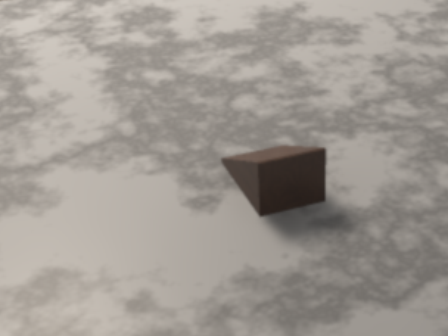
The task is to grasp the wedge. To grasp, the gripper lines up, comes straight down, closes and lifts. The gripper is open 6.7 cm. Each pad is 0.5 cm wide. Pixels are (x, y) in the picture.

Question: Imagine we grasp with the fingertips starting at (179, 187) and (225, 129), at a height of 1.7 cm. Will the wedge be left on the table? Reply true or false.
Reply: true
